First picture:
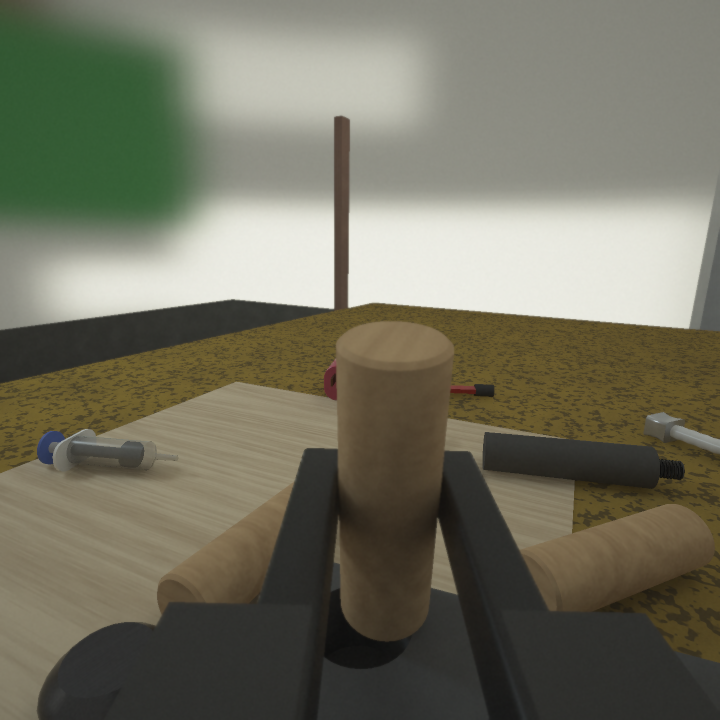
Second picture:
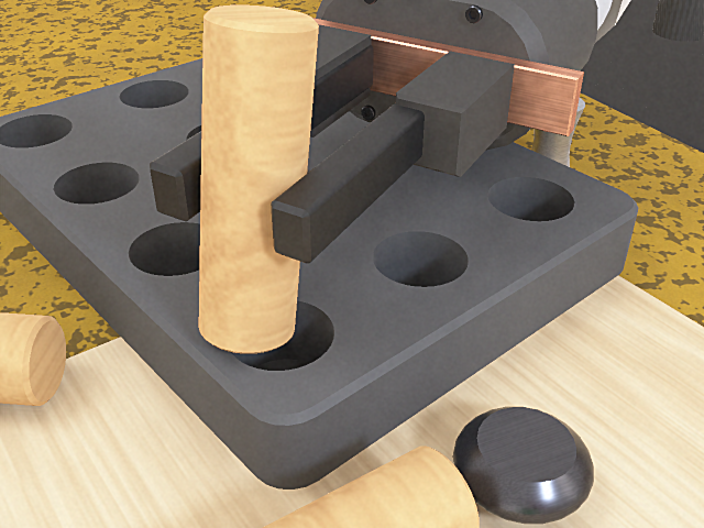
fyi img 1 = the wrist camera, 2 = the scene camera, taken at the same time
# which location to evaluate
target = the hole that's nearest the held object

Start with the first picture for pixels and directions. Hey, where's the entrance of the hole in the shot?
(360, 622)
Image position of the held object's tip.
(384, 601)
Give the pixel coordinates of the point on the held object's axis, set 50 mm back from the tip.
(390, 452)
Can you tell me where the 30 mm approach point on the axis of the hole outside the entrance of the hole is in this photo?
(361, 523)
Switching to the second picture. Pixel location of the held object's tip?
(246, 329)
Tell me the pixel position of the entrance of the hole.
(280, 333)
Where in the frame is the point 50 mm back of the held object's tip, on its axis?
(255, 142)
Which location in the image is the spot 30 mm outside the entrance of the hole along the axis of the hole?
(274, 236)
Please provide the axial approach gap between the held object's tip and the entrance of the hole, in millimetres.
2.2 mm
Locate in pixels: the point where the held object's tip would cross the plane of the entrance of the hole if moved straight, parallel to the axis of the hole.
(247, 336)
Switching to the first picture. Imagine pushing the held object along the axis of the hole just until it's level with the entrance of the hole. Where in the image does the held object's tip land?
(384, 608)
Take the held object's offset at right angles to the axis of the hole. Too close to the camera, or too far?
Too far.
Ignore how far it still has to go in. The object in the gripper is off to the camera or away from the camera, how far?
Away from the camera, 5.4 mm.
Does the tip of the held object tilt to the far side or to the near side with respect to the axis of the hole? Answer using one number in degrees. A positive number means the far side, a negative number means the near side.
11
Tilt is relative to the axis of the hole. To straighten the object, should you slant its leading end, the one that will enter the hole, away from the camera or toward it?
toward
